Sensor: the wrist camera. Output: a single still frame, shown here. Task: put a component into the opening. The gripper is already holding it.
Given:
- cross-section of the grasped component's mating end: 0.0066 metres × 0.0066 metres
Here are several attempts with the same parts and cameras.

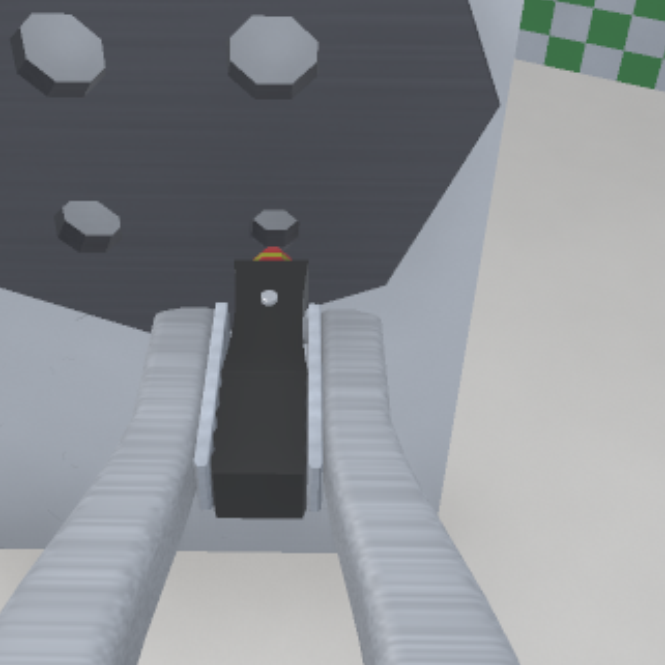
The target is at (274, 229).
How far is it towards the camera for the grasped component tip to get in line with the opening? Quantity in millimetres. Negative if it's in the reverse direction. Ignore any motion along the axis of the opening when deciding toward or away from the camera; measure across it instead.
0
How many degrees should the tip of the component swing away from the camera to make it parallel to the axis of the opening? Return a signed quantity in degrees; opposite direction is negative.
0.0
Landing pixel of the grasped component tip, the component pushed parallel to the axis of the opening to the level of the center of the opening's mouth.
(274, 229)
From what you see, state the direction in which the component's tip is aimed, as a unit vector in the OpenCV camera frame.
[0.01, -0.57, 0.82]
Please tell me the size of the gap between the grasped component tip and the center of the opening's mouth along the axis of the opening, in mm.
6 mm

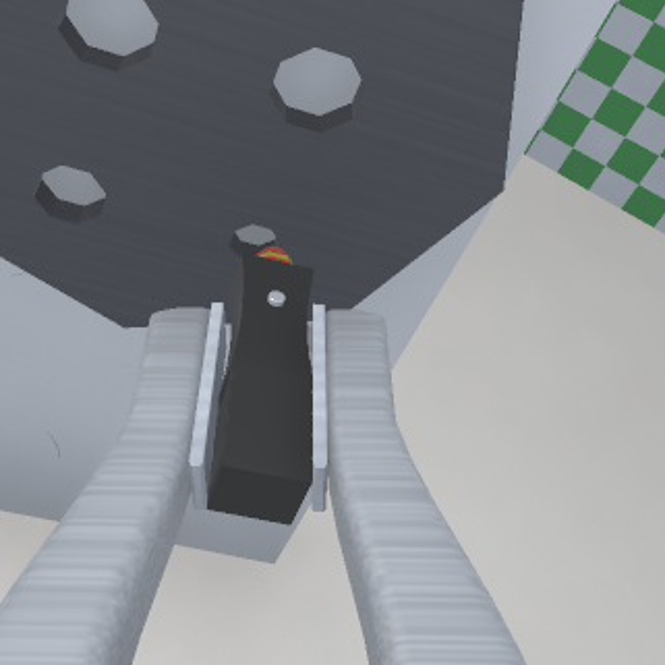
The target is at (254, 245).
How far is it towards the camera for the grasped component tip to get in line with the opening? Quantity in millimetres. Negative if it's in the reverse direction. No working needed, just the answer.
-3
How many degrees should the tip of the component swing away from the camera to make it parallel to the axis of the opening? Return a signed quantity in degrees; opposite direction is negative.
-1.6
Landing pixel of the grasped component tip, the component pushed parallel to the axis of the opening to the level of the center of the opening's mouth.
(274, 232)
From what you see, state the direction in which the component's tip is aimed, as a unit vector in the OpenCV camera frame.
[0.01, -0.57, 0.82]
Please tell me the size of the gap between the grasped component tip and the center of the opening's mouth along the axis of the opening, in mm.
5 mm

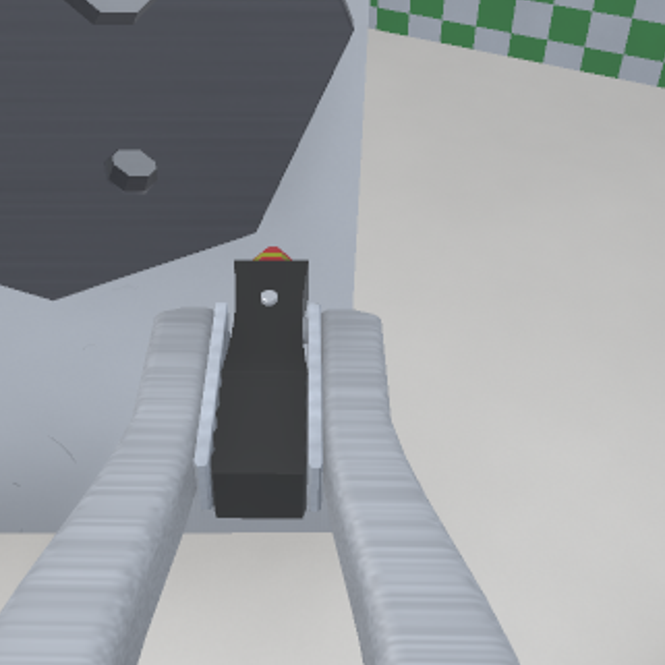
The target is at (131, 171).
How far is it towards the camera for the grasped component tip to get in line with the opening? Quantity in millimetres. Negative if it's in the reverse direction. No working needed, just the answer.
7
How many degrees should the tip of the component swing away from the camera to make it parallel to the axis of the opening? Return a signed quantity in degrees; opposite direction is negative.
1.2
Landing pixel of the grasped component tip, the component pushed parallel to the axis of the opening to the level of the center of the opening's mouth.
(274, 232)
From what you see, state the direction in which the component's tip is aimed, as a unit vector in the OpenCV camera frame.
[0.01, -0.57, 0.82]
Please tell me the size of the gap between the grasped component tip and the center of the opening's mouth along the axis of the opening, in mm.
6 mm
